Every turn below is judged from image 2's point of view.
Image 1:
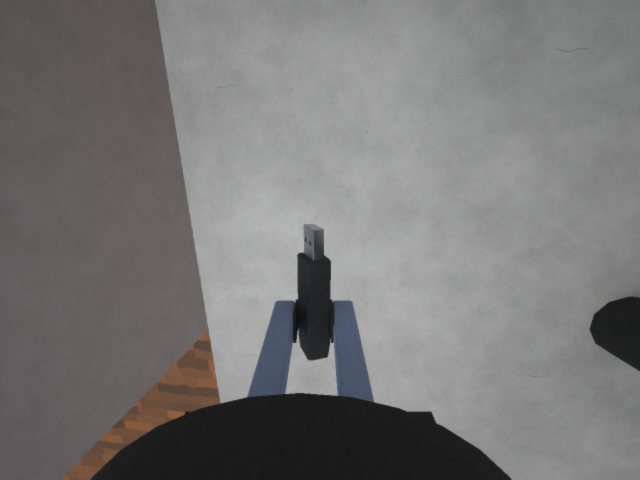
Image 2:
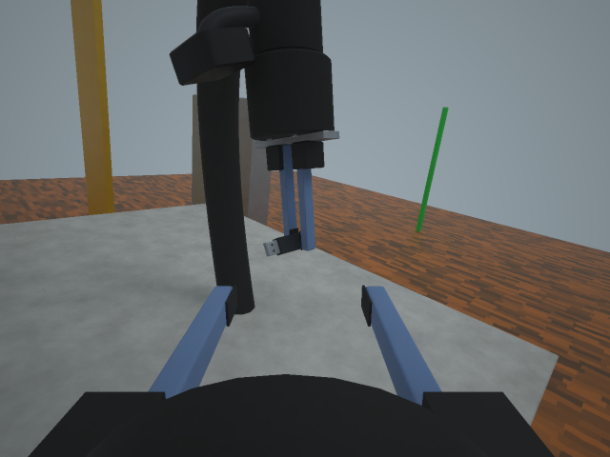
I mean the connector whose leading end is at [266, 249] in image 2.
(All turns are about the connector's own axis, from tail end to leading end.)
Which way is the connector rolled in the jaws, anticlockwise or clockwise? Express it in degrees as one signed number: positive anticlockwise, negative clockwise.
+19.5

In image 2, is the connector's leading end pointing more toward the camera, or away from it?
Toward
